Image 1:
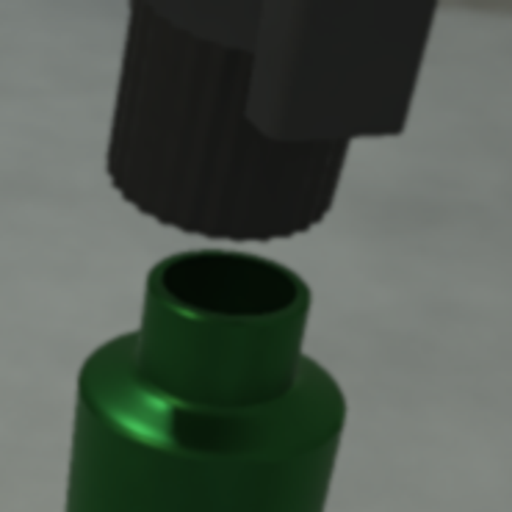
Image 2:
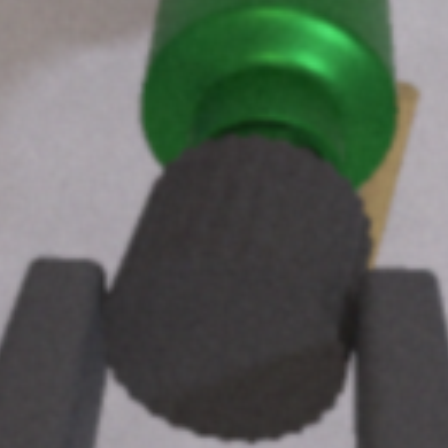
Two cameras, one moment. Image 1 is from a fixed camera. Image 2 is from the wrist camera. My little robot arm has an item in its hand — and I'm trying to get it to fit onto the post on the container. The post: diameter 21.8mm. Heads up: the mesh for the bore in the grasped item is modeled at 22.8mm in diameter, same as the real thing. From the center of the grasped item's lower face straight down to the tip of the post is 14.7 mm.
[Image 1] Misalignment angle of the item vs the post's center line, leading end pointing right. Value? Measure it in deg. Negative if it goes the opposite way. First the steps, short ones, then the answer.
Leading end at (219, 177)
20 mm back along its center line: (255, 18)
If it were straight, that would be at (245, 8)
The difference has a component of 11.8 px right
At about 8.77 px/mm, that's 11.8 / 8.77 = 1.3 mm
Its rear end leans asin(1.3 / 20) = 4° that way, so its leading end points left
Answer: -4
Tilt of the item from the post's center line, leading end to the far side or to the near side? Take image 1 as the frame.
Far side
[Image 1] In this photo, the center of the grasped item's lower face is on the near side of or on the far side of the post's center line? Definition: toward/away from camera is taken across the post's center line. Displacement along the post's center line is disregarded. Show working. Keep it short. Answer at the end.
Image 1: leading end at (219, 177), post at (229, 284)
Image 2: leading end at (258, 230), post at (264, 183)
Let g be the gap along the axis, d the offset away from image 1's camera, and s the offset to the right in image 1
s ≈ -3.4 mm
In image 1 it looks 12.5 mm out along the axis: 0.91 g + 0.42 d = 12.5
In image 2 it looks -0.4 mm across the axis (right is positive): 0.92 d - 0.4 s = -0.4
Solving: g = 14.6 mm, d = -1.9 mm
Answer: Near side
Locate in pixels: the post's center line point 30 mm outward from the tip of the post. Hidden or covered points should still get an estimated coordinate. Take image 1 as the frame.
(268, 48)
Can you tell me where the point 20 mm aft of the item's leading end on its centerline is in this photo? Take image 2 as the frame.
(225, 340)
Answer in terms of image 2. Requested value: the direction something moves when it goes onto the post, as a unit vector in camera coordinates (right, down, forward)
[0.06, -0.58, 0.82]
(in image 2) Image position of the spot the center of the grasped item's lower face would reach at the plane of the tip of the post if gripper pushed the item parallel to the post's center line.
(263, 159)
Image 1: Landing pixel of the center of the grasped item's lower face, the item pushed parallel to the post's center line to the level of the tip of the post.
(202, 286)
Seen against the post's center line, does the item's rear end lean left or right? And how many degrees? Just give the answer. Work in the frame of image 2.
Left, 8°
